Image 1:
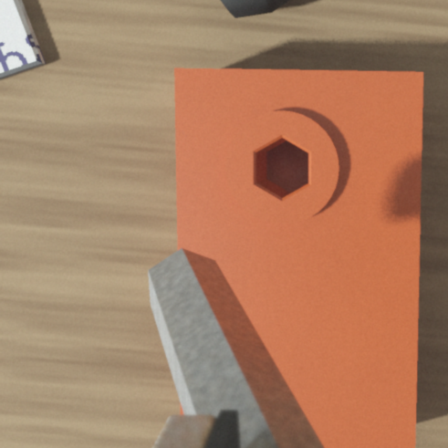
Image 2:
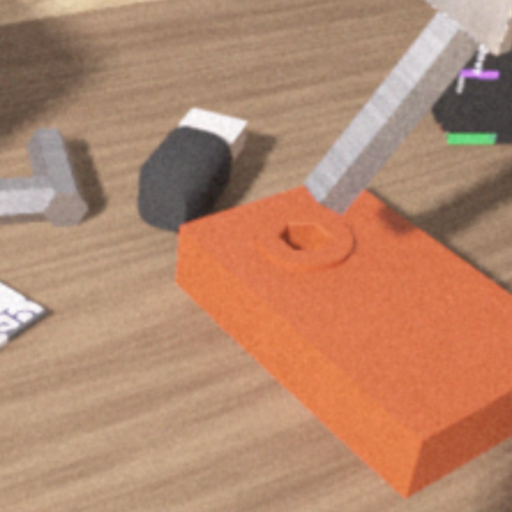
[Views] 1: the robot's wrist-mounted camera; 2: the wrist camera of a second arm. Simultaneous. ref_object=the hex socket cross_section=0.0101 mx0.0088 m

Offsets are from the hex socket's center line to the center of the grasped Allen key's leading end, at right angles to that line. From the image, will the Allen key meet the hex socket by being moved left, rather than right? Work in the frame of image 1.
No
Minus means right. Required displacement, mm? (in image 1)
-10.7 mm
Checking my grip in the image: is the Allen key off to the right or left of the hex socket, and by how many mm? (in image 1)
Left, 10.7 mm
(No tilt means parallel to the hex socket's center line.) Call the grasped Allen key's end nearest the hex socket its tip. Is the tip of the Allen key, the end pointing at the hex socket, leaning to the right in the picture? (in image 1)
No
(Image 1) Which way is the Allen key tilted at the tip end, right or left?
Left
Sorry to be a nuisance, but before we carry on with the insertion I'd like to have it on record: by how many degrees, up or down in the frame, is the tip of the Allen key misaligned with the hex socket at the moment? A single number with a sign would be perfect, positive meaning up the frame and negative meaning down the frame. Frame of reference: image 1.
+14°
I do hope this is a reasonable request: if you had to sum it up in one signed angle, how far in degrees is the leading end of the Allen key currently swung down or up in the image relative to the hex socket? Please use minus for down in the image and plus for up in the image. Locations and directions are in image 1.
+14°
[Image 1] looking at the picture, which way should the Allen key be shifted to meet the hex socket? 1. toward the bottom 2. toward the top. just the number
2
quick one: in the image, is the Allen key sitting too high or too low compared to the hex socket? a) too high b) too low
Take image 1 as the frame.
b
